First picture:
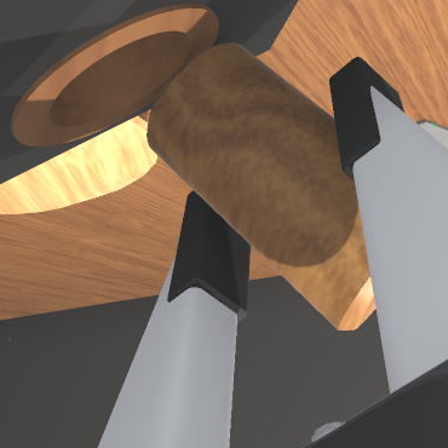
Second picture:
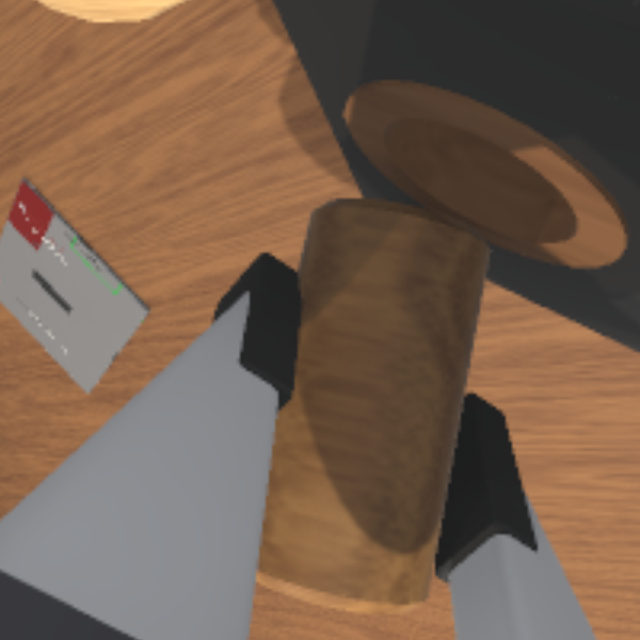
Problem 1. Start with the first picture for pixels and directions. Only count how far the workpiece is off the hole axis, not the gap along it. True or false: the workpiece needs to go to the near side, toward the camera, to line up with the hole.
True
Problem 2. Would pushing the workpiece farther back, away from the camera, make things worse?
Yes
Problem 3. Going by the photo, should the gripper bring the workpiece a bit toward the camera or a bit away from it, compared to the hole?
A bit toward the camera, 17.0 mm.
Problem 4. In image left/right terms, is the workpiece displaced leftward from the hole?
No
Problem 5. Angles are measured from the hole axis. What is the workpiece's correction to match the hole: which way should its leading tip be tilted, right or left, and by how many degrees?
Right, 13 degrees
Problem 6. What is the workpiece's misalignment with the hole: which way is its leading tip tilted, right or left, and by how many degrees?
Left, 13 degrees
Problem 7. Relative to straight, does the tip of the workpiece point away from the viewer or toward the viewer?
away
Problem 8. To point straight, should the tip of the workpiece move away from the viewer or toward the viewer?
toward
